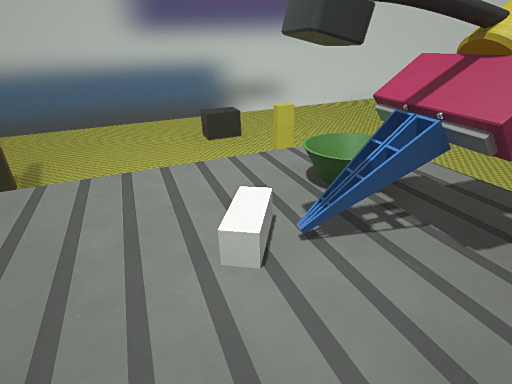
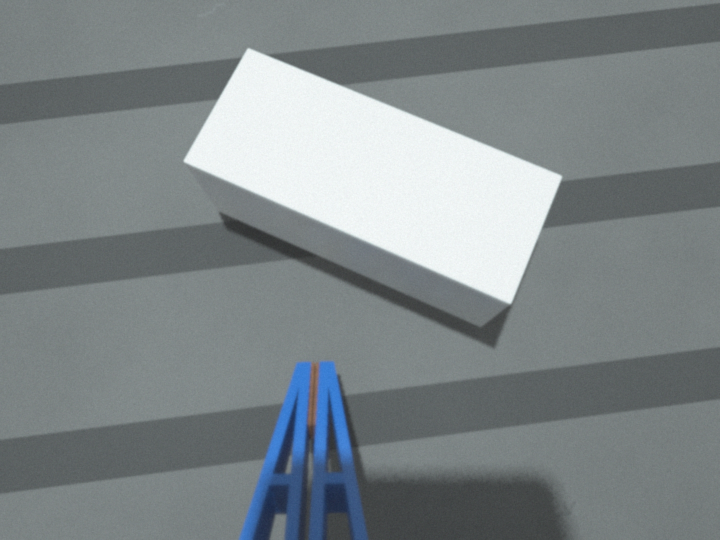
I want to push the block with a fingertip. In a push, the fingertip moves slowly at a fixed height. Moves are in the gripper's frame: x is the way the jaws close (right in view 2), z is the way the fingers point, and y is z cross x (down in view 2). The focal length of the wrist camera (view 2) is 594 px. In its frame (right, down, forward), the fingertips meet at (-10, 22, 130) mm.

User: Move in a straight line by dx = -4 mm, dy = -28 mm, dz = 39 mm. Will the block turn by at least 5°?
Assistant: Yes

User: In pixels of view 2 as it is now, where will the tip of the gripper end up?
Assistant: (299, 166)

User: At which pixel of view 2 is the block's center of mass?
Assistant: (370, 195)
